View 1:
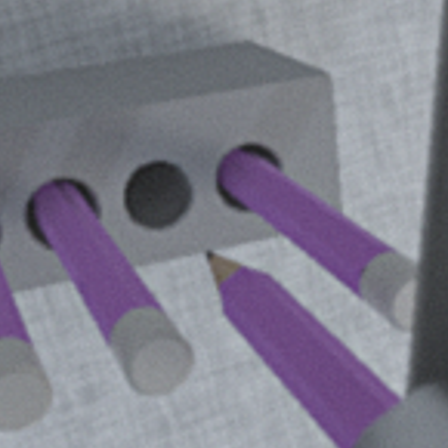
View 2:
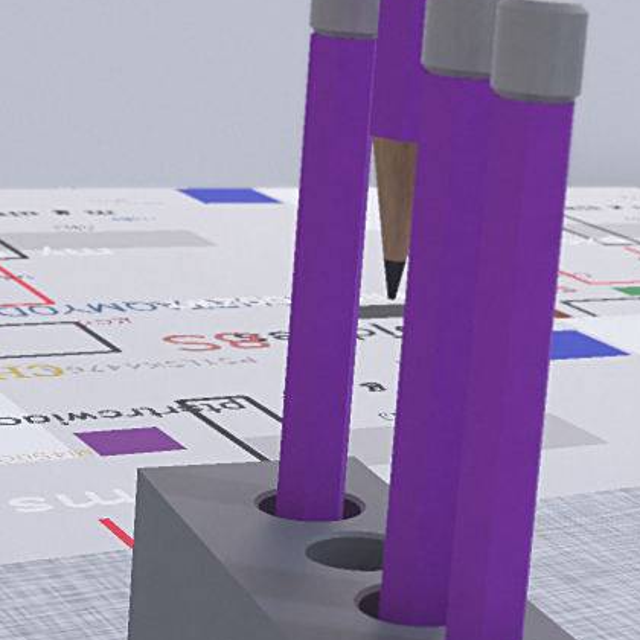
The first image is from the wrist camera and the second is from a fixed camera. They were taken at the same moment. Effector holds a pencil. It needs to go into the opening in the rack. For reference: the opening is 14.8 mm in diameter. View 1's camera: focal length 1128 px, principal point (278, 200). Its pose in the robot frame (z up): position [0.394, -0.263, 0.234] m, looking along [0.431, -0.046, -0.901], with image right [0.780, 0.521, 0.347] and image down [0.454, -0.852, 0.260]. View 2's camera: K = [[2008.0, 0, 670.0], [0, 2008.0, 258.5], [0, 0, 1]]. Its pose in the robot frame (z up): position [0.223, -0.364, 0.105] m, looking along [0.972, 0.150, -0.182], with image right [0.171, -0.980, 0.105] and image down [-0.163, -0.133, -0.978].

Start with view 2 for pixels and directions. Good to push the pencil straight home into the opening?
Yes. It's lined up and straight, so guide it straight in.
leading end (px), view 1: (207, 253)
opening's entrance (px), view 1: (158, 195)
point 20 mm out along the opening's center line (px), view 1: (184, 222)
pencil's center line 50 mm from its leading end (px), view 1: (310, 361)
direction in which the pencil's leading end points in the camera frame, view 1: [-0.35, -0.27, 0.90]
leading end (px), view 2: (391, 298)
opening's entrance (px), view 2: (360, 550)
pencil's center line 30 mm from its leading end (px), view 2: (410, 75)
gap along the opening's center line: 35 mm
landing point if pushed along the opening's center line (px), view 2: (371, 550)
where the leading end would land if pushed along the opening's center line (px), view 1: (158, 202)
